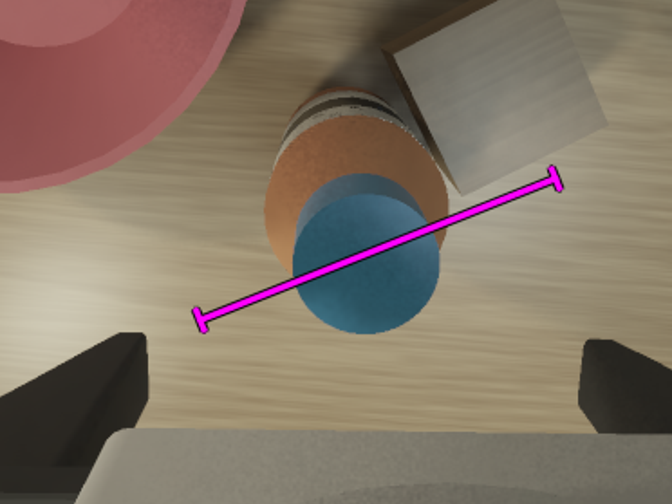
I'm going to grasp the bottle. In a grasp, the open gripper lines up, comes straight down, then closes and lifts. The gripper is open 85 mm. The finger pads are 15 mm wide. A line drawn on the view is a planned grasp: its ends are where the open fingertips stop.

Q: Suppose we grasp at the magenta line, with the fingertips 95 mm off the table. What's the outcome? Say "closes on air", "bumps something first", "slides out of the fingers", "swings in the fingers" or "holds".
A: holds
